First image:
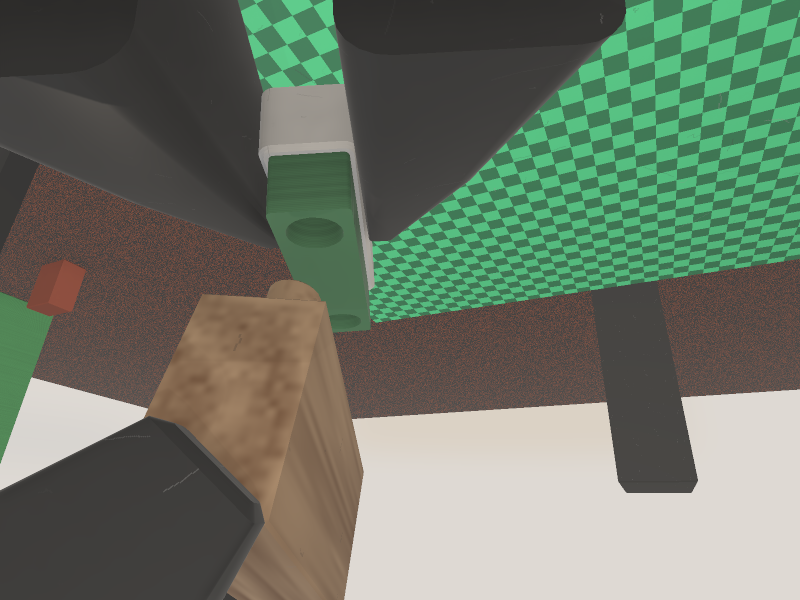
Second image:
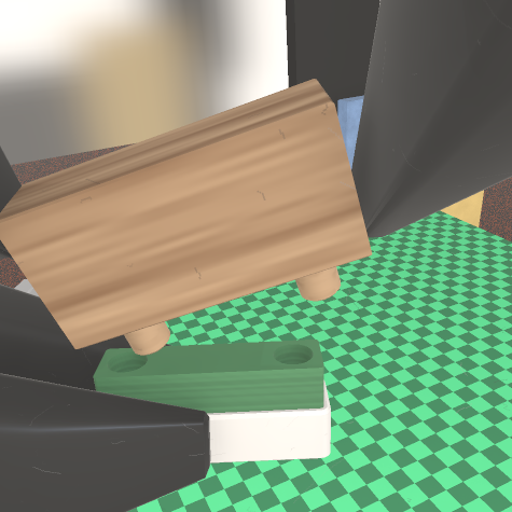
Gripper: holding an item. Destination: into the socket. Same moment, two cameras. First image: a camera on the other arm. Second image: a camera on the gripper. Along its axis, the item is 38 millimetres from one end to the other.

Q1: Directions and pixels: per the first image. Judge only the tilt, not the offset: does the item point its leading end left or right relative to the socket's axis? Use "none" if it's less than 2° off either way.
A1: Right
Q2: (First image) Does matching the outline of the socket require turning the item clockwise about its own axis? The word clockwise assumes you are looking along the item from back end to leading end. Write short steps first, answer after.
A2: Across its leading end, its midline runs from [293, 356] to [335, 359]
Matched to the socket, that would run from [293, 356] to [335, 360]
So it's rolled about 2° counterclockwise
Answer: Yes
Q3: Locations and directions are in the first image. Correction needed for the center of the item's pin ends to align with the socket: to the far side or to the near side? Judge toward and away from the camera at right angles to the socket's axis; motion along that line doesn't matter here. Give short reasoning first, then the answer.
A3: The first image: leading end at [314, 358], socket at [330, 285]
The second image: leading end at [235, 316], socket at [210, 357]
Let g be the gap along the axis, d the offset away from the first image's camera, and s the offset to the right in the first image
s ≈ -3.2 mm
In the first image it looks 14.0 mm out along the axis: 0.9 g + 0.44 d + 0.01 s = 14.0
In the second image it looks 6.1 mm across the axis (right is positive): 0.97 d + 0.26 s = 6.1
Solving: g = 12.1 mm, d = 7.1 mm
Answer: Near side
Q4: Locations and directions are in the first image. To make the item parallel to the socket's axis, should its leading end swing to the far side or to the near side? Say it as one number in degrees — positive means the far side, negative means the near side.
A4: -15
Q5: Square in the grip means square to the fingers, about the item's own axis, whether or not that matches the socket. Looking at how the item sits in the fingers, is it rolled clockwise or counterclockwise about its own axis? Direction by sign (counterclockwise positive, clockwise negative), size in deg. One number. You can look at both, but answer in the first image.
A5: 1
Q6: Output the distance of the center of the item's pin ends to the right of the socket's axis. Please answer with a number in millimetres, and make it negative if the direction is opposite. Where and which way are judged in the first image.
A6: -3.2
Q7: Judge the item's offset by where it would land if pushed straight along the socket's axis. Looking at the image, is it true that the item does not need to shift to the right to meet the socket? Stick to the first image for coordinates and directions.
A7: No
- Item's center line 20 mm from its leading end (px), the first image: [288, 457]
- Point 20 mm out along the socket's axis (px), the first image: [332, 388]
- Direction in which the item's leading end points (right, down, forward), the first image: [0.11, -0.76, 0.64]
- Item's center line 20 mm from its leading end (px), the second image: [199, 237]
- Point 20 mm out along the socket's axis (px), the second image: [202, 276]
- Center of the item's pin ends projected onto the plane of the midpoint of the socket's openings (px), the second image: [239, 366]
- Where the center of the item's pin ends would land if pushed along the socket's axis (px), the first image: [314, 301]
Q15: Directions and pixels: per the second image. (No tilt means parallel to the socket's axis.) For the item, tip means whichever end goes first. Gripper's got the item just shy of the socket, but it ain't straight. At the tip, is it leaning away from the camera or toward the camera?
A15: Away
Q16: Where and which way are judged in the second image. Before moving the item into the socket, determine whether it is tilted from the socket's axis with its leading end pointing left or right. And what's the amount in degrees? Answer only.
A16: 17° right
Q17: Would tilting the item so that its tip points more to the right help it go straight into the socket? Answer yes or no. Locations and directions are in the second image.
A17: no
